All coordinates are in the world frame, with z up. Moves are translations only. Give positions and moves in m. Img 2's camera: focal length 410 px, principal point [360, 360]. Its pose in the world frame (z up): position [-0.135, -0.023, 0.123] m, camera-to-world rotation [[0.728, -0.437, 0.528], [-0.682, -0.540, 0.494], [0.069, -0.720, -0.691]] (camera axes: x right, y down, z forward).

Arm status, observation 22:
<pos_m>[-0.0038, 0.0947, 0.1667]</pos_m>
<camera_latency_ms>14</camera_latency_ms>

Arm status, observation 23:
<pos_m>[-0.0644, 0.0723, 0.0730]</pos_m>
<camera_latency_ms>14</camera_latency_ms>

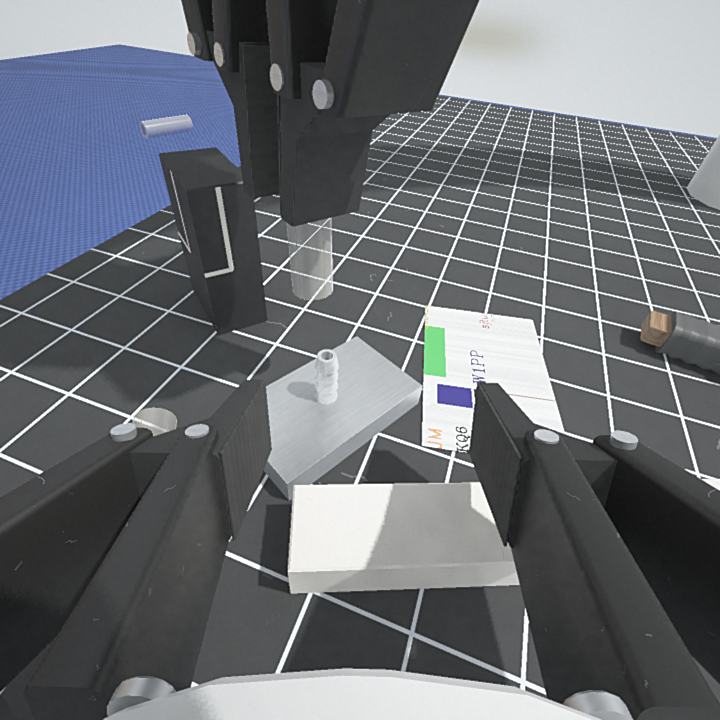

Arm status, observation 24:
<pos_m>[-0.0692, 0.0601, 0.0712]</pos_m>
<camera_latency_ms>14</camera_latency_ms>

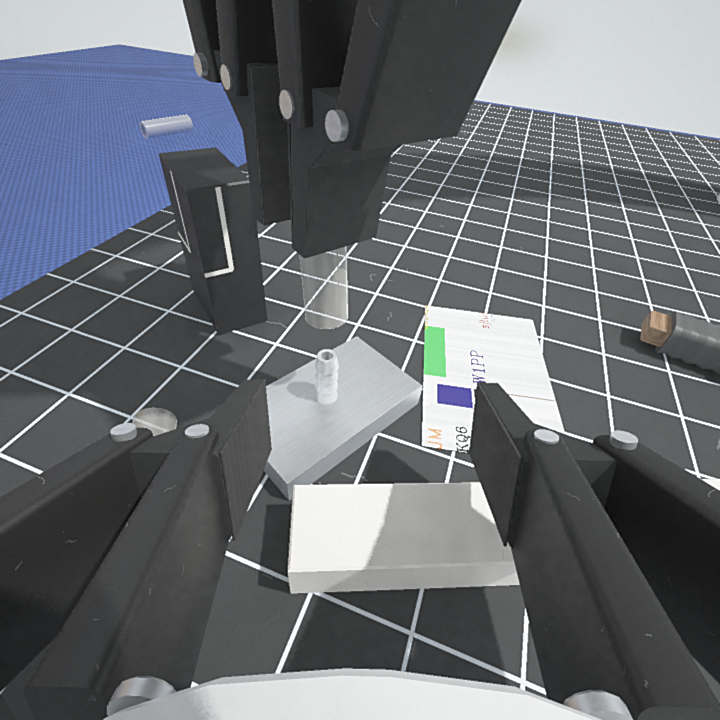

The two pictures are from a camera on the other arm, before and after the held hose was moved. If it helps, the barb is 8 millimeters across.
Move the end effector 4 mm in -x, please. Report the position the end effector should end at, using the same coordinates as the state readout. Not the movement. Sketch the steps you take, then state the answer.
Now at [-0.0692, 0.0601, 0.0712]
Move by [-0.0040, 0.0000, 0.0000]
x: -0.0692 - 0.0040 = -0.0732
y: 0.0601 + 0.0000 = 0.0601
z: 0.0712 + 0.0000 = 0.0712
Answer: [-0.0732, 0.0601, 0.0712]

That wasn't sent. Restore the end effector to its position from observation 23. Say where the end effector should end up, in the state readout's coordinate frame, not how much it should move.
[-0.0644, 0.0723, 0.0730]

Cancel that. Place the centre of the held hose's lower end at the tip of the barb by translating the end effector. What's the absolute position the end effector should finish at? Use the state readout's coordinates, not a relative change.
[-0.0726, 0.0558, 0.0598]
